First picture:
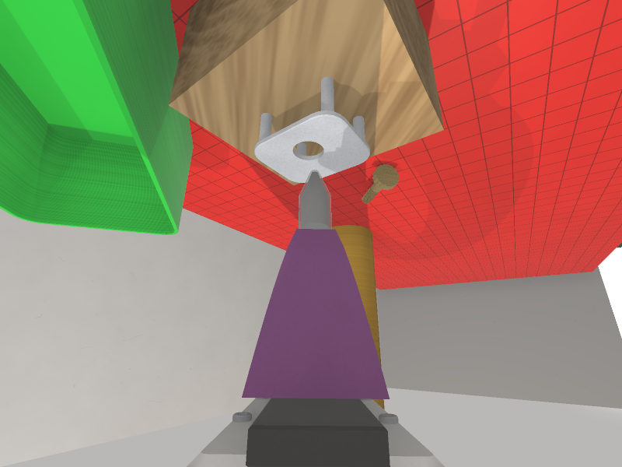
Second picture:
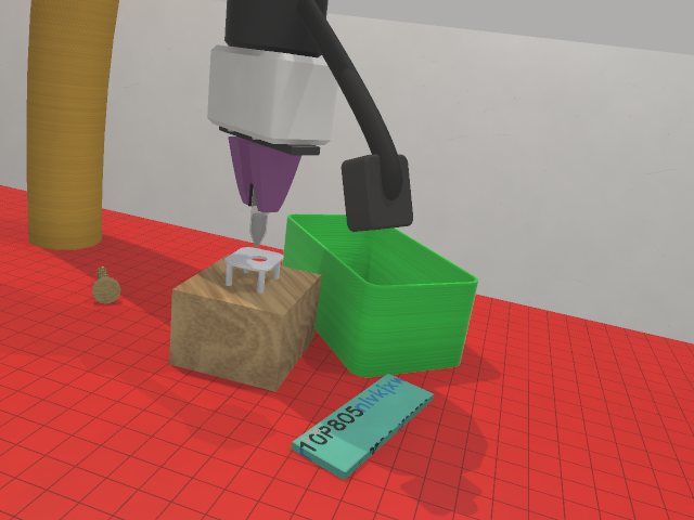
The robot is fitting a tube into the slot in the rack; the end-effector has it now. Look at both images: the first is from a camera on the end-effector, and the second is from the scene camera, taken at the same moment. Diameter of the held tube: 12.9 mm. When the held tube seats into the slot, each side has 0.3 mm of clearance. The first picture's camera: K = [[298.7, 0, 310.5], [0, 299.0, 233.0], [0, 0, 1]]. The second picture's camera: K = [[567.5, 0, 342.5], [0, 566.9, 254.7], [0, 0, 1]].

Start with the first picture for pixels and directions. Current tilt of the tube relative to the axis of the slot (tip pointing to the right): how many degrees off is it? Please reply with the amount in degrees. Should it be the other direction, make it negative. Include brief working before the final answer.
Tip at (314, 171)
20 mm back along its center line: (315, 215)
If it were straight, that would be at (314, 215)
The difference has a component of 0.6 px to the right
At about 2.53 px/mm, that's 0.6 / 2.53 = 0.2 mm
Its rear end leans asin(0.2 / 20) = 1° that way, so its tip points to the left
=> -1
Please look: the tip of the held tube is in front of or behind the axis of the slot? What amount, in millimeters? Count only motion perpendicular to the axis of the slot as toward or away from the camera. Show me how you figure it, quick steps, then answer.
The first picture: tip at (314, 171), slot at (308, 151)
The second picture: tip at (256, 246), slot at (258, 258)
Let g be the gap along the axis, d the offset away from the first picture's camera, and s the offset to the right in the first picture
s ≈ 2.8 mm
In the first picture it looks 8.3 mm out along the axis: 0.81 g + 0.58 d - 0.01 s = 8.3
In the second picture it looks -2.5 mm across the axis (right is positive): -0.54 d - 0.84 s = -2.5
Solving: g = 10.1 mm, d = 0.3 mm
=> 0.3 mm behind
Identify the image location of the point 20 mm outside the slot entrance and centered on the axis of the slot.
(307, 192)
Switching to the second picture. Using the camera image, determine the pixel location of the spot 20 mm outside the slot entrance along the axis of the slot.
(261, 234)
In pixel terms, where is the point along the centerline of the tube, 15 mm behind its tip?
(258, 228)
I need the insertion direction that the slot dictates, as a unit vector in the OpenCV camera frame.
[-0.13, 0.94, 0.31]
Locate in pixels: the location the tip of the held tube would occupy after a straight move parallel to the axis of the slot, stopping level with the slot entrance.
(255, 258)
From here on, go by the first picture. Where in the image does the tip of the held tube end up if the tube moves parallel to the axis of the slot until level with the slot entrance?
(315, 151)
